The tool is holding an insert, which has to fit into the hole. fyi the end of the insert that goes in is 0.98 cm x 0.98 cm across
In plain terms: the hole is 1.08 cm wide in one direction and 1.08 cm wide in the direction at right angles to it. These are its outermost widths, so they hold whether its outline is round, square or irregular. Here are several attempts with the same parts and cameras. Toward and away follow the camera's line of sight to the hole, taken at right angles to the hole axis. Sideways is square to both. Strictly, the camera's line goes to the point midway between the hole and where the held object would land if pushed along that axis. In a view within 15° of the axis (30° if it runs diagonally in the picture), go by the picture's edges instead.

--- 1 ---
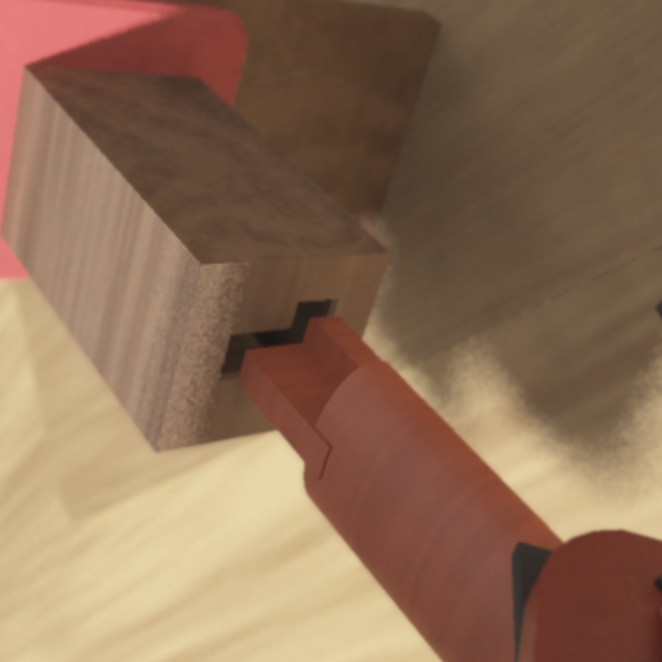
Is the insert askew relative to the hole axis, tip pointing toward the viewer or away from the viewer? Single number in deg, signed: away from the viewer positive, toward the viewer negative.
0
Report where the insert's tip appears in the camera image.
(283, 359)
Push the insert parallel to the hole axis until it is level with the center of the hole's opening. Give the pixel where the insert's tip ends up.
(276, 351)
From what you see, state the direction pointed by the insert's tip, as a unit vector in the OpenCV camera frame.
[-0.61, -0.55, 0.57]

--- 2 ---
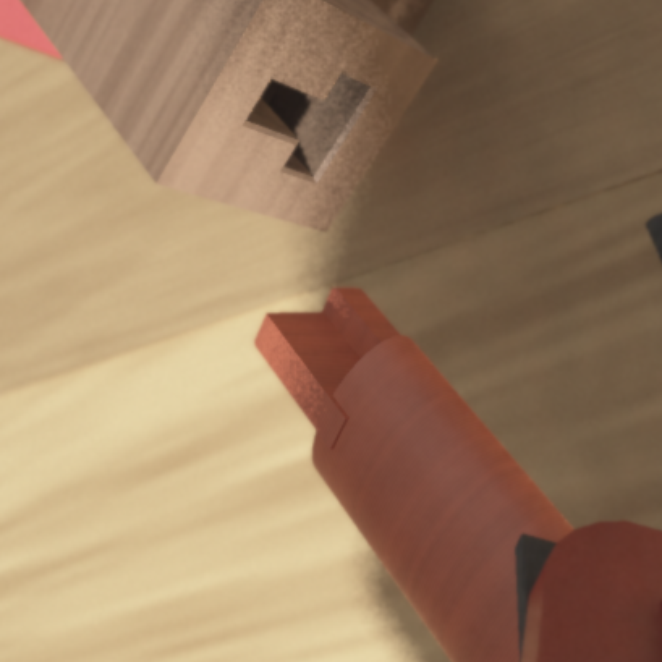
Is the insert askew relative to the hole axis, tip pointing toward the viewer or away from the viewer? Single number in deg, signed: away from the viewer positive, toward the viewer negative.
0
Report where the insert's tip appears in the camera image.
(300, 325)
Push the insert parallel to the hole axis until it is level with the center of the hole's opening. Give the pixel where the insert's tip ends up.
(252, 263)
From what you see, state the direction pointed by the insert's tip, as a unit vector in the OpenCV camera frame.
[-0.57, -0.62, 0.54]

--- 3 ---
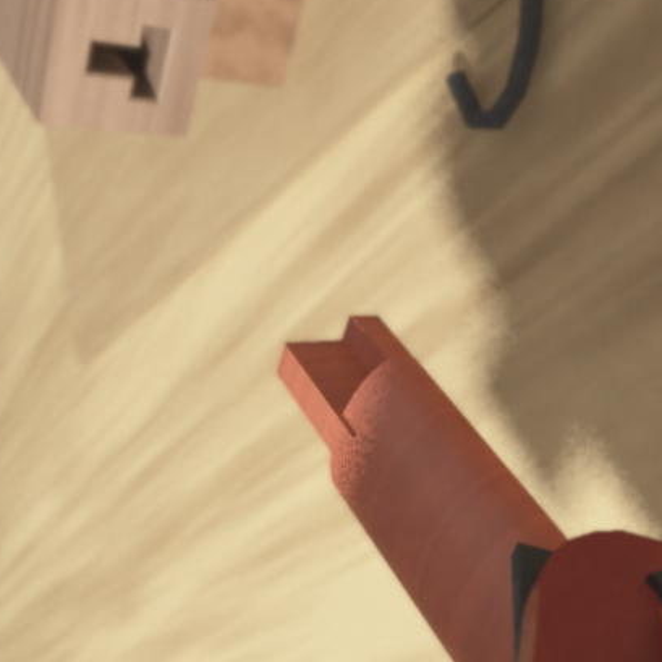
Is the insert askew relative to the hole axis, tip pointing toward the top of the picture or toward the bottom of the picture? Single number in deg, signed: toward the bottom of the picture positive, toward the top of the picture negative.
0
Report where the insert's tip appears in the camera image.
(322, 353)
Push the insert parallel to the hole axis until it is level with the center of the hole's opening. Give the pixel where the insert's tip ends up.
(116, 81)
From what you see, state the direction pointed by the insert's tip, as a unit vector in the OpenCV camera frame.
[-0.53, -0.56, 0.64]

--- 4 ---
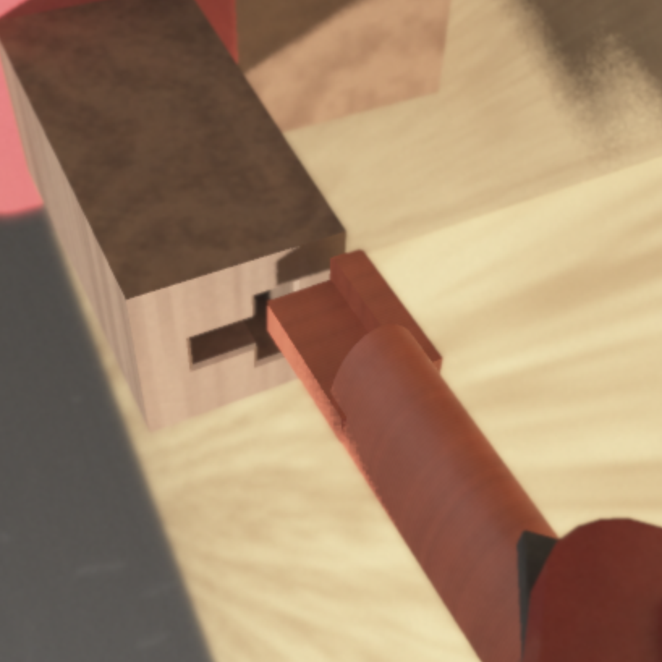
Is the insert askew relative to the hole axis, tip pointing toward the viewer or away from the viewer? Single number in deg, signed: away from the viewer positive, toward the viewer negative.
+1
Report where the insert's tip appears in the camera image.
(312, 297)
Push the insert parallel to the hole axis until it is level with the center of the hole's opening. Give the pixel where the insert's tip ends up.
(299, 275)
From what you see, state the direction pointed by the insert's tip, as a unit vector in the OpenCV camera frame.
[-0.53, -0.69, 0.49]

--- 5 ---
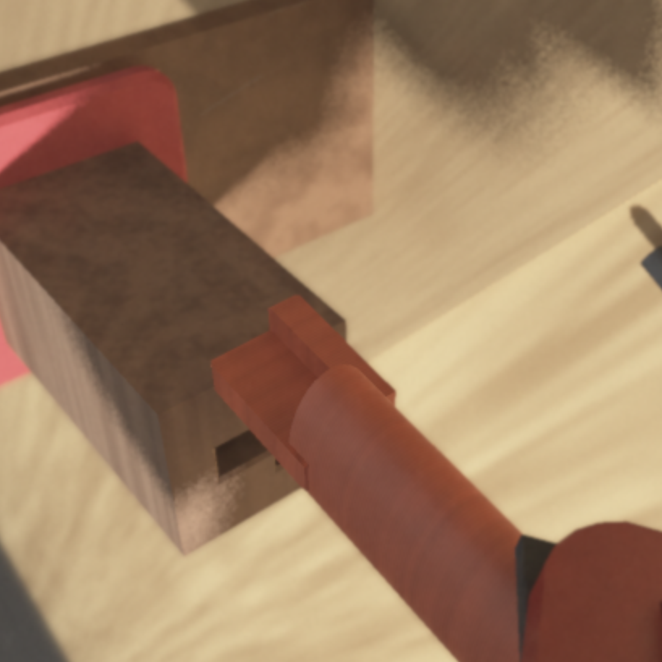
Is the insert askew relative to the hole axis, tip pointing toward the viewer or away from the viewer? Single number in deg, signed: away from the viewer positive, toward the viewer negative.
-4
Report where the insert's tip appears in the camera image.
(255, 350)
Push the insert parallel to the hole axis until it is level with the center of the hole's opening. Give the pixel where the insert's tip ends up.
(252, 347)
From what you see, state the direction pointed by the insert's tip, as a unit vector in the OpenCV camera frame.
[-0.66, -0.59, 0.47]

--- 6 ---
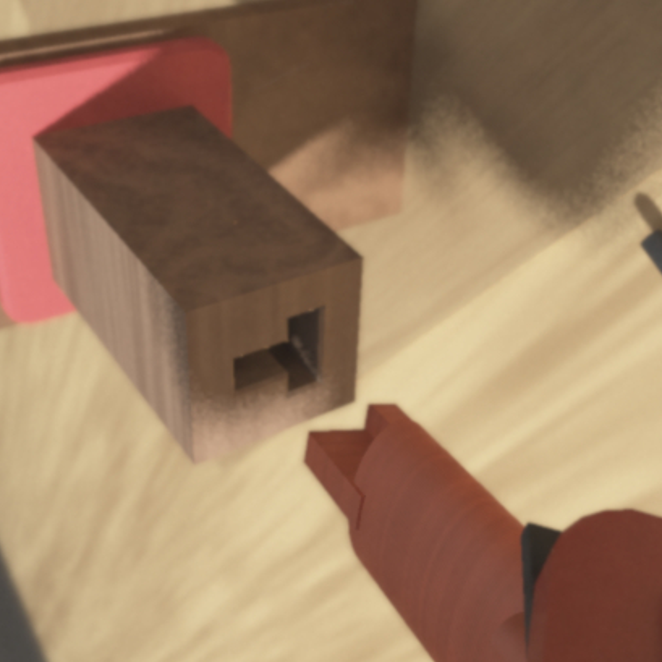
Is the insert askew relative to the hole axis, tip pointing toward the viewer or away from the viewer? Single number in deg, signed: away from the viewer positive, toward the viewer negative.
+18
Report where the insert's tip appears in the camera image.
(345, 443)
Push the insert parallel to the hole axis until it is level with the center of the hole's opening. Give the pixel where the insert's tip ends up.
(292, 384)
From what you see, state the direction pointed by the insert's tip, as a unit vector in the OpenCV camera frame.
[-0.48, -0.35, 0.81]

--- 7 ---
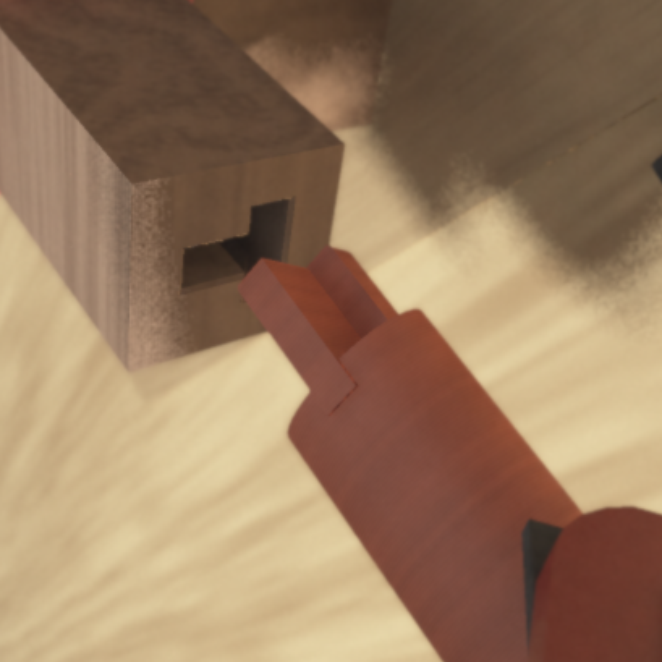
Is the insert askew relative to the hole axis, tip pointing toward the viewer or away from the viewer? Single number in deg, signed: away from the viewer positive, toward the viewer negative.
-11
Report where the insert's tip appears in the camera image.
(282, 278)
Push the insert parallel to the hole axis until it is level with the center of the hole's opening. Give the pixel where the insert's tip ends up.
(240, 232)
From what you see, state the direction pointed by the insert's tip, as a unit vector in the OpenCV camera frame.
[-0.59, -0.72, 0.37]

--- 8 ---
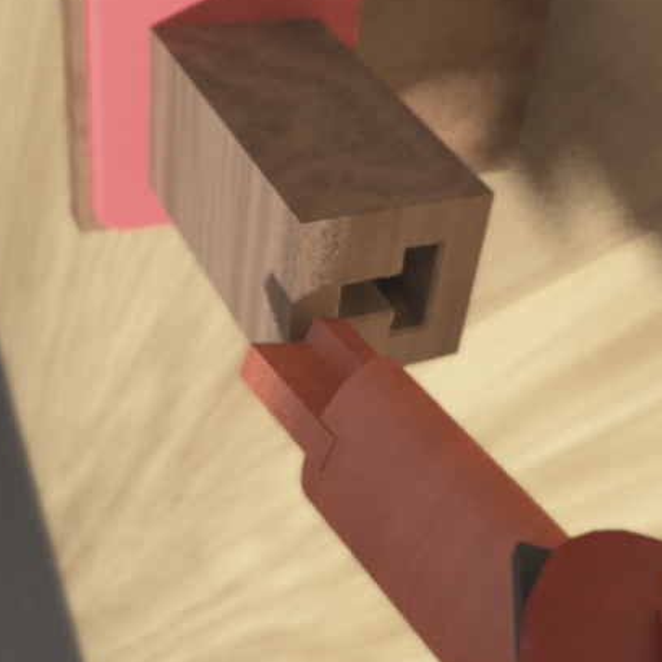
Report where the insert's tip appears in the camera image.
(284, 356)
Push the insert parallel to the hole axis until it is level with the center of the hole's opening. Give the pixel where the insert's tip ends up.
(278, 347)
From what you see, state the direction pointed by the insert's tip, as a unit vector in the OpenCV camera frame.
[-0.61, -0.55, 0.57]
